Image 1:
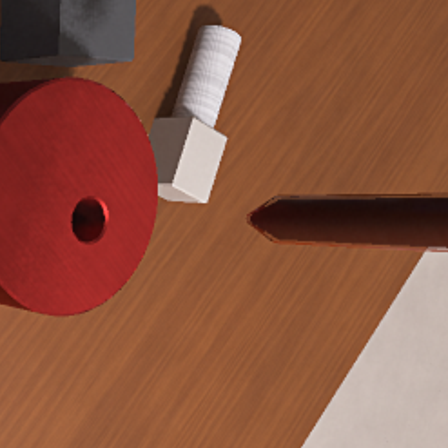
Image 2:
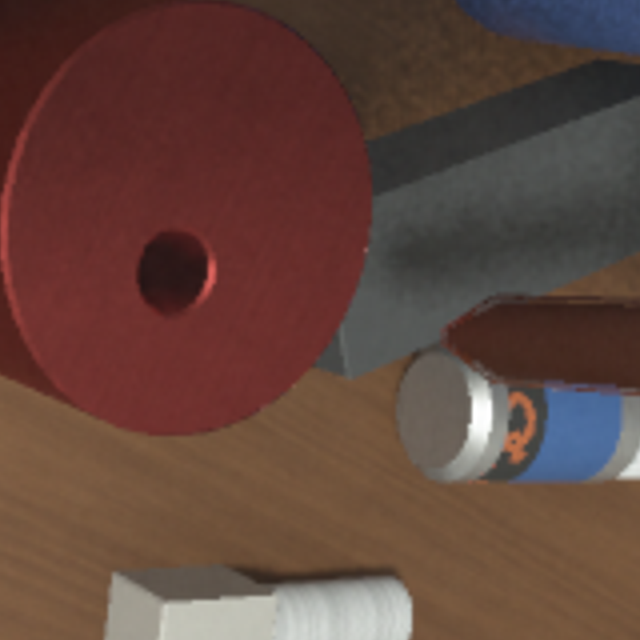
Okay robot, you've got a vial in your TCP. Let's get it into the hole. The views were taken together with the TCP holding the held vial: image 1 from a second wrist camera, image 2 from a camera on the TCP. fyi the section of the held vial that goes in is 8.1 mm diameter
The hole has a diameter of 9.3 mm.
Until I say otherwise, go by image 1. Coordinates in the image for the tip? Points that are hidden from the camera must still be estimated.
(250, 218)

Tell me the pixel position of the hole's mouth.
(90, 220)

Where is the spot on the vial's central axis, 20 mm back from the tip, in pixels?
(337, 220)

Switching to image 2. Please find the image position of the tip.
(448, 336)

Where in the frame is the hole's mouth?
(176, 271)

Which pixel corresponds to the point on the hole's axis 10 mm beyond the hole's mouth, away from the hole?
(227, 287)

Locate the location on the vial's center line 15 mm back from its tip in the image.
(561, 342)

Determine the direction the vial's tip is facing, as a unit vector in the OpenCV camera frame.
[-0.43, -0.12, 0.89]

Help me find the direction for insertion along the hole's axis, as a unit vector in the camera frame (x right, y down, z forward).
[-0.43, -0.28, 0.86]

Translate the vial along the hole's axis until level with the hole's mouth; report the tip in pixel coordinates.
(199, 263)

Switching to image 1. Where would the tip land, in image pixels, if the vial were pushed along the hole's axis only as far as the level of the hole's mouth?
(90, 205)

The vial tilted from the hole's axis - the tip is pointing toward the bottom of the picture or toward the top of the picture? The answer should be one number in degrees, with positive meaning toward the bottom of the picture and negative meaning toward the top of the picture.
2.2

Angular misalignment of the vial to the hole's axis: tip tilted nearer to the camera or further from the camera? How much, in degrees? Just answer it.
9.1° further

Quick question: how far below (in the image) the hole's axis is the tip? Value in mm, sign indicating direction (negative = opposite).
-3.1

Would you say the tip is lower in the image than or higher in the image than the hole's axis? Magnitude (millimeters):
3.1 mm higher

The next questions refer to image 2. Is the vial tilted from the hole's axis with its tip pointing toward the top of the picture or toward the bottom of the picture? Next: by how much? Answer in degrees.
9.1° down

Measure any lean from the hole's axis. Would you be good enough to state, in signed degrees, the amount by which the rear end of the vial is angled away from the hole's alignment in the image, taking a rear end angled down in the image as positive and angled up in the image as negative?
-9.1°
